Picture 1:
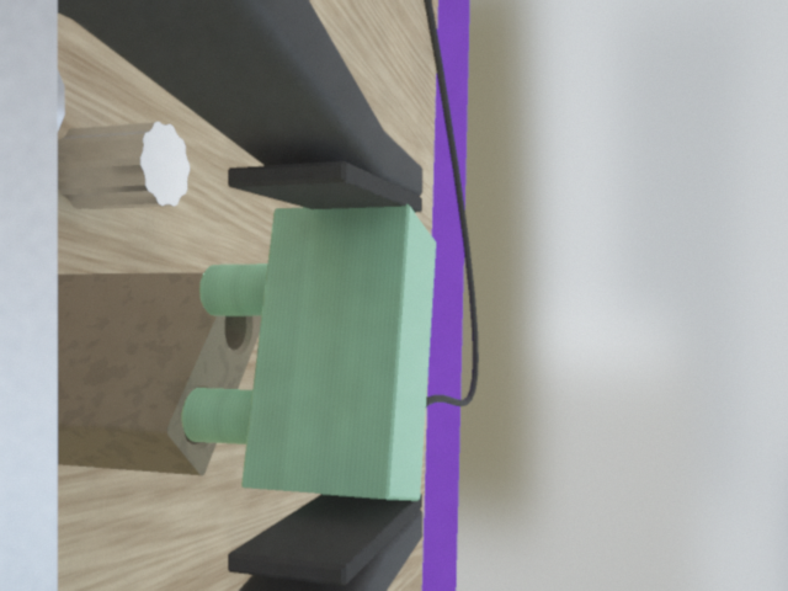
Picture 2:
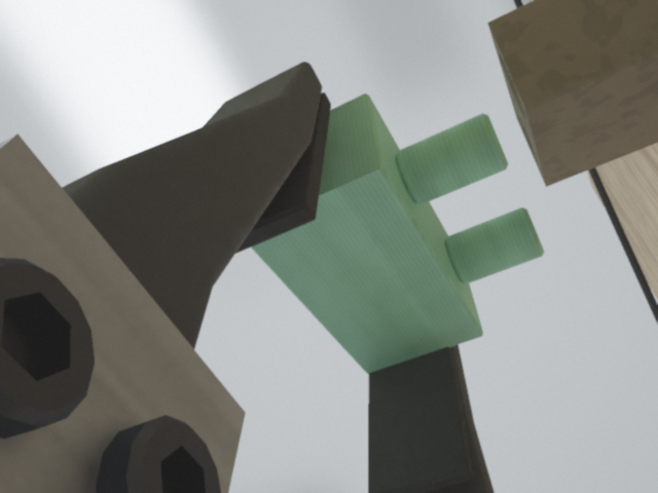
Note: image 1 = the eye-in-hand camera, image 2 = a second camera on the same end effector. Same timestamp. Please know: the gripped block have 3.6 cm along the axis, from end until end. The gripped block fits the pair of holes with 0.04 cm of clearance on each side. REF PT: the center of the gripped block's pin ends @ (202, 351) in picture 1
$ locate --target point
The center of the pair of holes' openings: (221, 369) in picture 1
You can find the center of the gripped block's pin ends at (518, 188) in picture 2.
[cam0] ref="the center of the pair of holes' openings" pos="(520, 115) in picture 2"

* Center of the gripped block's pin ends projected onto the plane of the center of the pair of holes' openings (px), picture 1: (178, 350)
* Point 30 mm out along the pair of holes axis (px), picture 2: (355, 186)
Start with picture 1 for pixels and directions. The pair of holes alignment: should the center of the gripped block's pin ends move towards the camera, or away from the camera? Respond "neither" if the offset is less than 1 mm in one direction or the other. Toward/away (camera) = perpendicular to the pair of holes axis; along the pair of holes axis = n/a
Away
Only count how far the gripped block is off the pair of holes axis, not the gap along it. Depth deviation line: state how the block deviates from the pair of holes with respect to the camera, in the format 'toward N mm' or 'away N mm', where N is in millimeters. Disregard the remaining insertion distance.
toward 14.4 mm
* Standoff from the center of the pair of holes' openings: 4.7 mm
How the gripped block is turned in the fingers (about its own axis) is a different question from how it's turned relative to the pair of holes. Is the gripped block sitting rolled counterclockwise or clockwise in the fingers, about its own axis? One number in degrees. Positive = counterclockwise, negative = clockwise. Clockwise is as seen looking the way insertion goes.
-15
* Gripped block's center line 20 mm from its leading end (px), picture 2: (396, 237)
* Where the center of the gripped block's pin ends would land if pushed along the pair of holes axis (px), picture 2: (549, 175)
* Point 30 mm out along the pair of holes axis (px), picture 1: (376, 374)
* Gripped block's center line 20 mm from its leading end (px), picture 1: (315, 353)
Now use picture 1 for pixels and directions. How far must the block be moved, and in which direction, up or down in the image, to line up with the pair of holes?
3.1 mm down
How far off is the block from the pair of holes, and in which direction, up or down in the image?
3.1 mm up
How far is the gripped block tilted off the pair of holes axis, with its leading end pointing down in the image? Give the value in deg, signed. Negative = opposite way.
0
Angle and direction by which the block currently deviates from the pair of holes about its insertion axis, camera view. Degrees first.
26° counterclockwise
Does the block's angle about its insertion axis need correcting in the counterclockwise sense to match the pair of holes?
No.
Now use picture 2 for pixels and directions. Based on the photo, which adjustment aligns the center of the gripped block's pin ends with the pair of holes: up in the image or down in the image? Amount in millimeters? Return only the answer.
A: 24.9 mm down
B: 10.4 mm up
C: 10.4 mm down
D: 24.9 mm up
B
